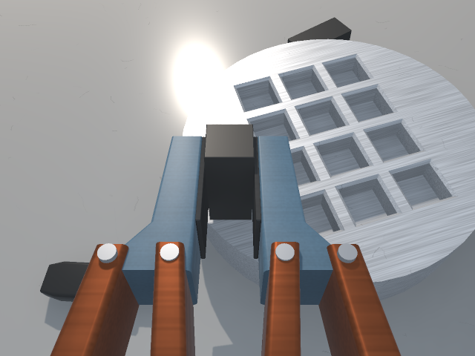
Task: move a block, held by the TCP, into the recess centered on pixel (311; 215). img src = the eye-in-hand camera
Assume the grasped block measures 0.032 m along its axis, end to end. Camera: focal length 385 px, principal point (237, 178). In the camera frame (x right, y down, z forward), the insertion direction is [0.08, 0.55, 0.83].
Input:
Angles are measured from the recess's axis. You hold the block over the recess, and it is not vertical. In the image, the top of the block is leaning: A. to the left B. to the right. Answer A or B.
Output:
B
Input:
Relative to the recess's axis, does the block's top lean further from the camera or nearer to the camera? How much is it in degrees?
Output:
further, 8°
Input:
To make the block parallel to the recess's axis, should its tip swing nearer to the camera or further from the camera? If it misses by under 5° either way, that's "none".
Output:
further
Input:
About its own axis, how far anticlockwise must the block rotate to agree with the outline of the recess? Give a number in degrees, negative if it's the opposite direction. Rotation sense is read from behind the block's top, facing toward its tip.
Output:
+15
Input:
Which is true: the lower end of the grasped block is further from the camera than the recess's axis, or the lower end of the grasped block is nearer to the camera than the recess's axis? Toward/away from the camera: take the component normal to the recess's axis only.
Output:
further
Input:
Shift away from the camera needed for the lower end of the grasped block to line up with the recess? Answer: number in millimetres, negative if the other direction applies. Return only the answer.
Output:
-4
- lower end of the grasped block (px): (230, 203)
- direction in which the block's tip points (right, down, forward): [0.00, 0.65, 0.76]
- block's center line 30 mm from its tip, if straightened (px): (221, 155)
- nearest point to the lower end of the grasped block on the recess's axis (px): (311, 213)
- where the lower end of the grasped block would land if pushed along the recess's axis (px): (231, 205)
